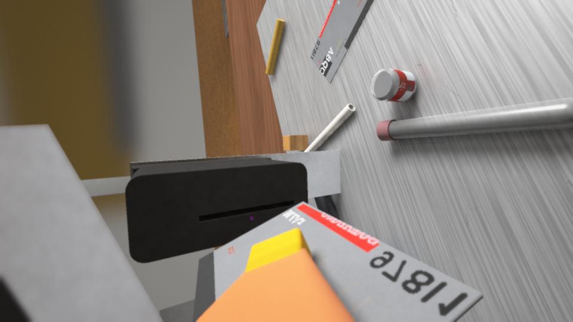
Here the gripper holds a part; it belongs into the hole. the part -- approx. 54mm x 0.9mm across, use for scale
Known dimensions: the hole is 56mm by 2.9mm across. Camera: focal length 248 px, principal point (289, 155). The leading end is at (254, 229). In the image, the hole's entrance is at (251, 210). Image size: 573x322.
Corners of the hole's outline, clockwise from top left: (198, 216), (294, 200), (294, 204), (199, 222)
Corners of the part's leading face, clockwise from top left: (202, 257), (300, 202), (301, 204), (202, 259)
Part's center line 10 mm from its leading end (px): (258, 235)
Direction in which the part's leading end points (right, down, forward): [-0.30, 0.00, 0.95]
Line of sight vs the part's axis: 19°
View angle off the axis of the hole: 25°
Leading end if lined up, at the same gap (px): (267, 220)
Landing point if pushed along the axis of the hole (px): (240, 217)
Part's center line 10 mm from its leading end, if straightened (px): (262, 235)

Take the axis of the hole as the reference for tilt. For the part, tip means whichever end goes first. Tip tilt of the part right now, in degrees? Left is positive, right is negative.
-11°

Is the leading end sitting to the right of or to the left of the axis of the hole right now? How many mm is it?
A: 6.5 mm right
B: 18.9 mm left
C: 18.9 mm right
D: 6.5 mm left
D

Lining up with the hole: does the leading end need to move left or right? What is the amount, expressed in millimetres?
Right, 6.5 mm

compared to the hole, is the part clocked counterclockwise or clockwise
counterclockwise

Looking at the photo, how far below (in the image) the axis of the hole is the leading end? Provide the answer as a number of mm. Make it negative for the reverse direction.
3.4

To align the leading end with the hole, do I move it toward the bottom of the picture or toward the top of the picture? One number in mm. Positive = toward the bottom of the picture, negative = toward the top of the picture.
-3.4
